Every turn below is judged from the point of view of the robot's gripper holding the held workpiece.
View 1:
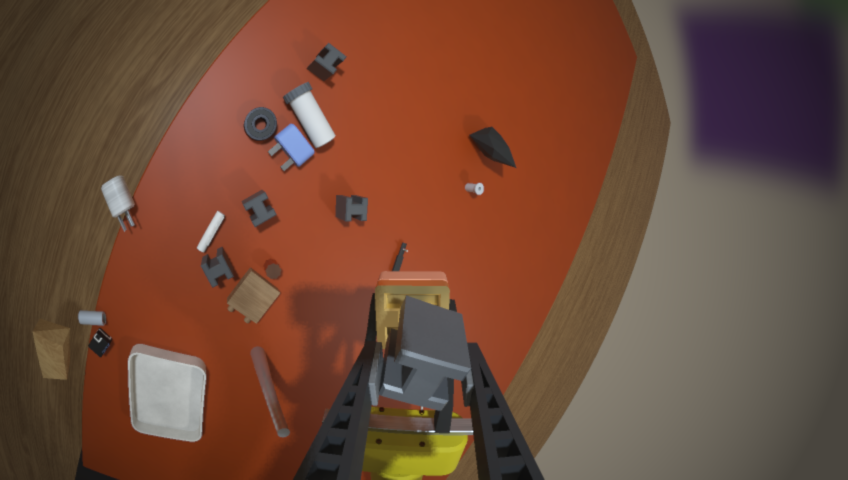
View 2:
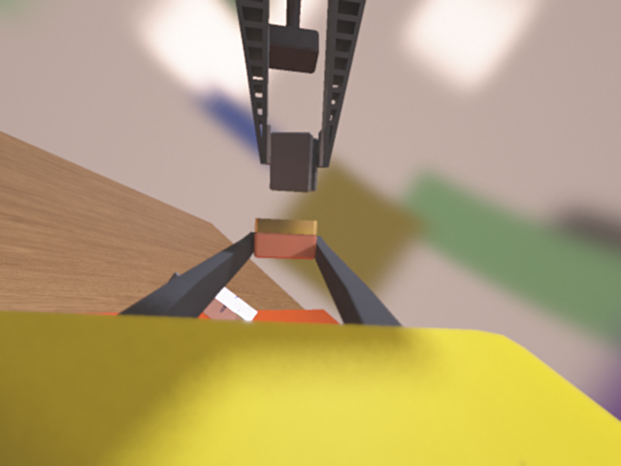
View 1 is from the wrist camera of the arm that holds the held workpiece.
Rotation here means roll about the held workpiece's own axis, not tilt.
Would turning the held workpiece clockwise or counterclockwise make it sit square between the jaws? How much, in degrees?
counterclockwise, 21°
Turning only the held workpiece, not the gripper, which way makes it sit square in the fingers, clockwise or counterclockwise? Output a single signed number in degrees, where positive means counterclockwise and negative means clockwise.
21
